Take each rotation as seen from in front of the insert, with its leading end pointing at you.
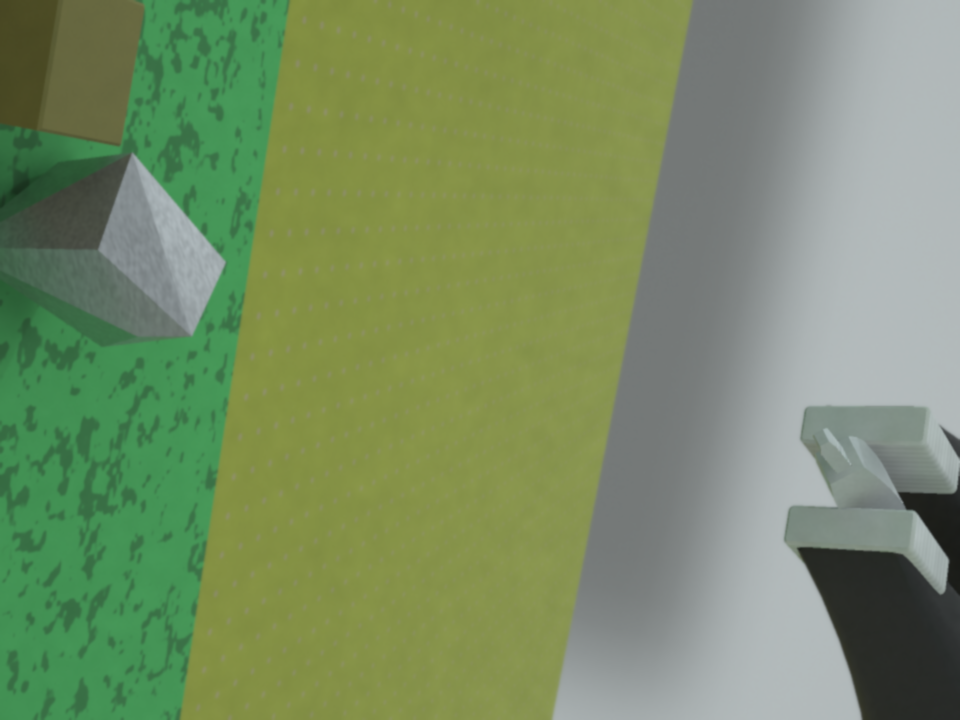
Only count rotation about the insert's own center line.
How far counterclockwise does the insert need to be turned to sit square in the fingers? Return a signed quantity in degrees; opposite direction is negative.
-31

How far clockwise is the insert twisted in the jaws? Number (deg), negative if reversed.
-31
